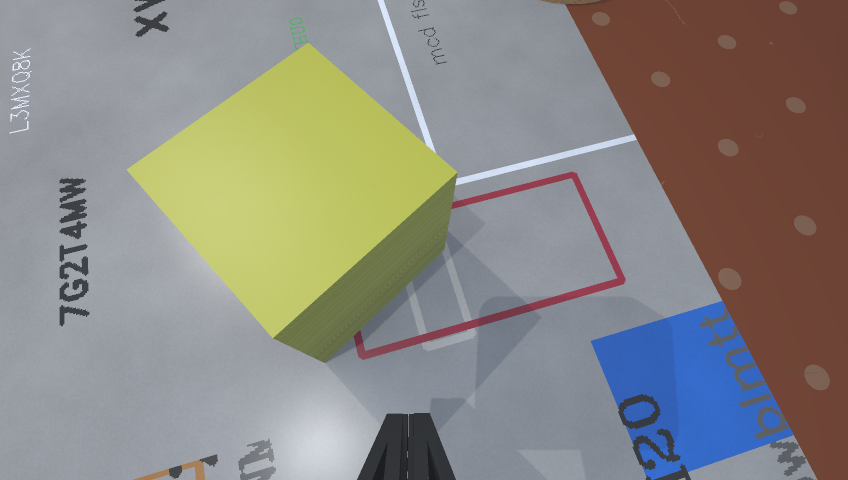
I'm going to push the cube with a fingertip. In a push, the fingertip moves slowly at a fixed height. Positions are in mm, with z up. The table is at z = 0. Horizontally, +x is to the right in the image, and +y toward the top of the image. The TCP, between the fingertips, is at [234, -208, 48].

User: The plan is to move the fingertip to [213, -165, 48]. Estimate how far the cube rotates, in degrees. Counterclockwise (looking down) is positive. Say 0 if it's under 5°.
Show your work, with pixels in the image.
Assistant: The push goes from [408, 423] to [332, 256].
In the image, it goes mostly up.
The center of mass is at [317, 217]. Projected to the push's height, it's at [304, 193].
The push's line passes through the center of mass.
Pushing up, through the center of mass, slides it with almost no turn.
Answer: 0

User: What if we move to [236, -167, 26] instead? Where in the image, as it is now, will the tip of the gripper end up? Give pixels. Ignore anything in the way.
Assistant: [418, 281]

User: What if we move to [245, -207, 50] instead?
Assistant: [455, 420]
